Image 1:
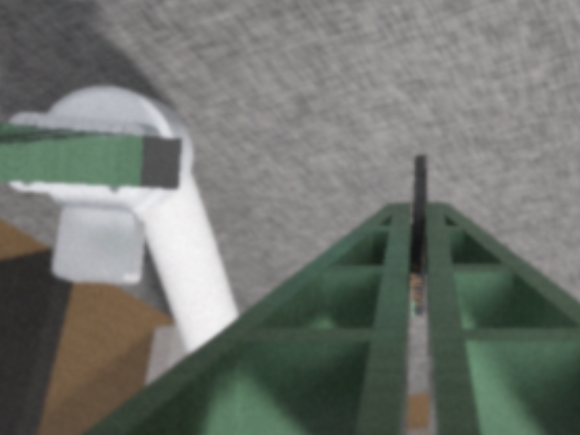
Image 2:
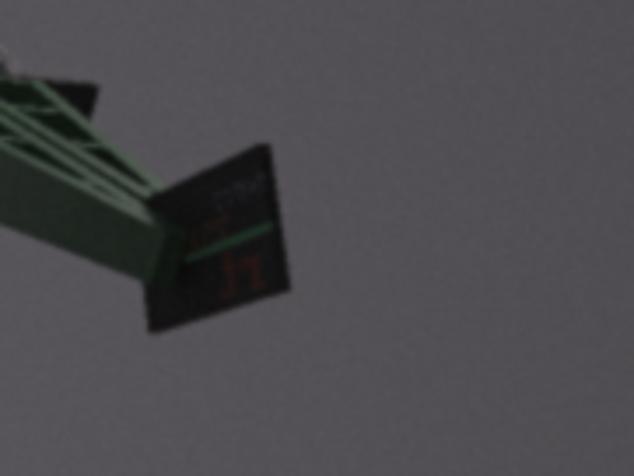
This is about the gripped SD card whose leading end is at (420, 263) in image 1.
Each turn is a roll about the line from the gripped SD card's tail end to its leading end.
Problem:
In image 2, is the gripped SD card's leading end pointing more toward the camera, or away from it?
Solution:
toward
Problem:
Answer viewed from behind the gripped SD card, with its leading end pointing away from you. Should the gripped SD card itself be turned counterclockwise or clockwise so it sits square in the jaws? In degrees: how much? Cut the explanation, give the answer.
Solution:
counterclockwise, 3 degrees
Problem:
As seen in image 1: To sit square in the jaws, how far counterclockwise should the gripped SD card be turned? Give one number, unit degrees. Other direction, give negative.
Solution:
3
